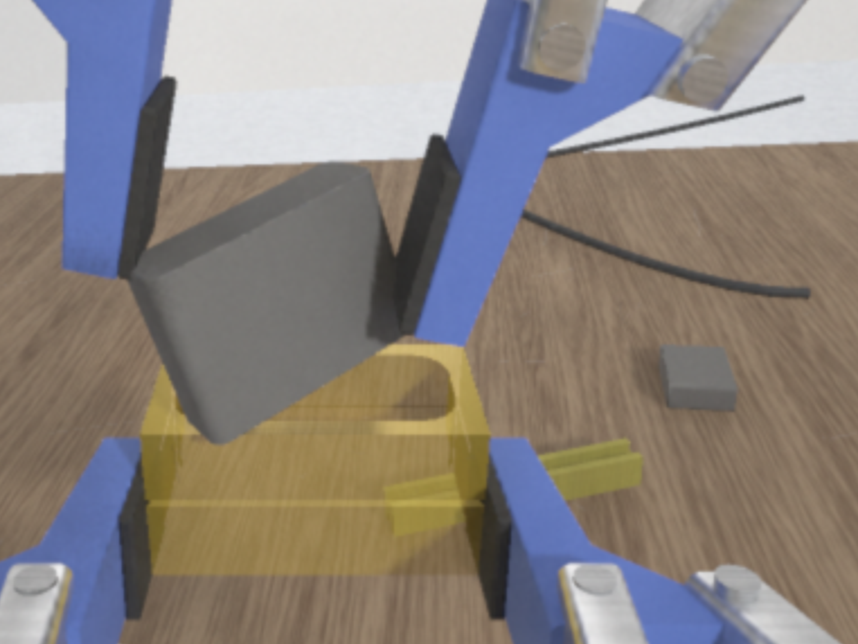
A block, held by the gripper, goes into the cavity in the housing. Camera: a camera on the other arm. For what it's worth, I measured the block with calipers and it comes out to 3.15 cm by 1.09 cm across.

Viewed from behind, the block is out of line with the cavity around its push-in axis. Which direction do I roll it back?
Clockwise

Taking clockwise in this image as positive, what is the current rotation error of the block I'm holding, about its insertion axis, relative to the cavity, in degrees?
-32°

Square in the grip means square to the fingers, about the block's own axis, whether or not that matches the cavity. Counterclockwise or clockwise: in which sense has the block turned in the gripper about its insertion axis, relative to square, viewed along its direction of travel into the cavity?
Counterclockwise

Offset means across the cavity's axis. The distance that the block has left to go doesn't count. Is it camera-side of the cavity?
Yes.

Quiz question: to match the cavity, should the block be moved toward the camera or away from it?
Away from it

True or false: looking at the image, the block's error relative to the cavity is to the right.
False

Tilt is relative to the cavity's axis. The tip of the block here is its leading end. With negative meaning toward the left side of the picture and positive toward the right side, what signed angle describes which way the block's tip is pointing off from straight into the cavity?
+17°

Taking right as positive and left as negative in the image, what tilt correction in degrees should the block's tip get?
-17°

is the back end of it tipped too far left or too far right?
left
